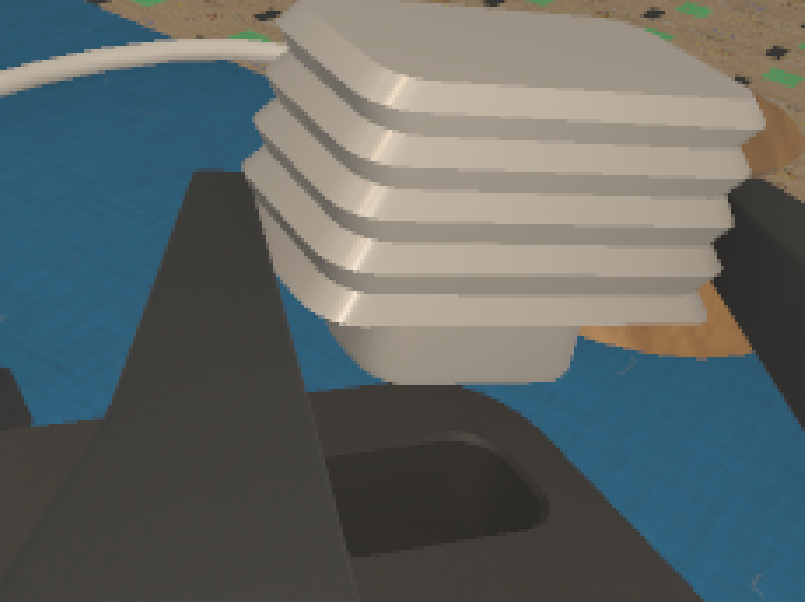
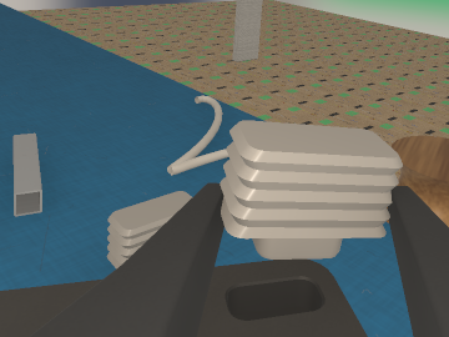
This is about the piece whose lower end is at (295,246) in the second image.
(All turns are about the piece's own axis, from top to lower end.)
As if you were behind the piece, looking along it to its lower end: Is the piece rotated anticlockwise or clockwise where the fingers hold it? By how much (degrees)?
20 deg anticlockwise
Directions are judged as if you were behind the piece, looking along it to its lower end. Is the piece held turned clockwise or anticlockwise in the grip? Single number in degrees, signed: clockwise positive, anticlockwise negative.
-20
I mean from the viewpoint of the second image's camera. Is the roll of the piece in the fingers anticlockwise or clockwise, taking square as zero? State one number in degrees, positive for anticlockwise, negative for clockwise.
20
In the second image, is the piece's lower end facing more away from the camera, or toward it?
away
